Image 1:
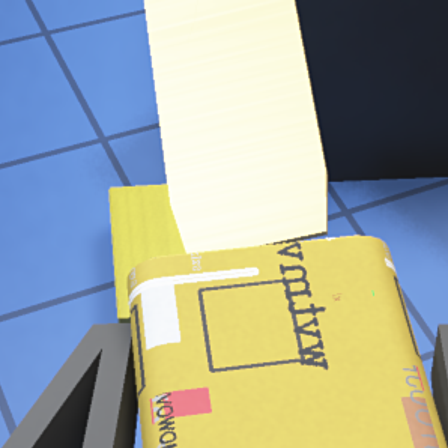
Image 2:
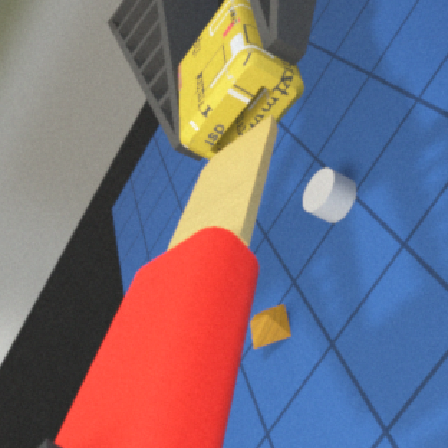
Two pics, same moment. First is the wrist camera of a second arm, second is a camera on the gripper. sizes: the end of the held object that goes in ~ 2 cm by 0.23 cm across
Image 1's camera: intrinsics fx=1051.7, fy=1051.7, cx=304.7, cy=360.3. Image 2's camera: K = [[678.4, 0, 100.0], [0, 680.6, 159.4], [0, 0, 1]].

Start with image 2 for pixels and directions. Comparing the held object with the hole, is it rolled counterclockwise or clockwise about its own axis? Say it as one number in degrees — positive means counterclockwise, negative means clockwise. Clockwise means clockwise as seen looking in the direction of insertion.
-14
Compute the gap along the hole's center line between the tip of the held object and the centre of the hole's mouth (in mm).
7 mm
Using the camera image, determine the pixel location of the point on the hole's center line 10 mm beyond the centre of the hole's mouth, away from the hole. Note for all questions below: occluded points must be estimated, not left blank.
(244, 145)
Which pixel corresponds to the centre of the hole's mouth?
(241, 122)
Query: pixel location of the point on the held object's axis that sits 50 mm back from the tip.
(203, 251)
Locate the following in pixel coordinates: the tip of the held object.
(243, 137)
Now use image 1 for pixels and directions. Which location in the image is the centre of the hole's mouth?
(265, 288)
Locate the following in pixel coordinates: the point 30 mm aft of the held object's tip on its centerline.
(226, 46)
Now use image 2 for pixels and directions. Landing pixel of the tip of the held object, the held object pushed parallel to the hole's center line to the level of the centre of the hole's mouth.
(240, 122)
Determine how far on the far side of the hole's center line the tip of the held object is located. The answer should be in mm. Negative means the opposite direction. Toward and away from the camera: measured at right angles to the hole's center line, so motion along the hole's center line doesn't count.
0
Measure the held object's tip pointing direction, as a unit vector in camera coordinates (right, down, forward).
[0.32, -0.42, 0.85]
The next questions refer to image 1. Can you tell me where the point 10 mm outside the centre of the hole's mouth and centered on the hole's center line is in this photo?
(253, 227)
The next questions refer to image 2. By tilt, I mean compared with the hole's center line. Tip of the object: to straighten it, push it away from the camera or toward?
Toward
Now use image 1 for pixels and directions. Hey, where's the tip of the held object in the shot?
(258, 247)
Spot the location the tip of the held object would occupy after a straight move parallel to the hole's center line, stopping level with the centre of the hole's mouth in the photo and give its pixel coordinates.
(266, 288)
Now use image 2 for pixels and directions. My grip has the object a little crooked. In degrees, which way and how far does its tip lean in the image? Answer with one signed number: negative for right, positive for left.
-11°
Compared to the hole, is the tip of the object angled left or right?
Right.
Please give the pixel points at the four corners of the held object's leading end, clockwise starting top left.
(213, 155), (271, 114), (274, 118), (216, 159)
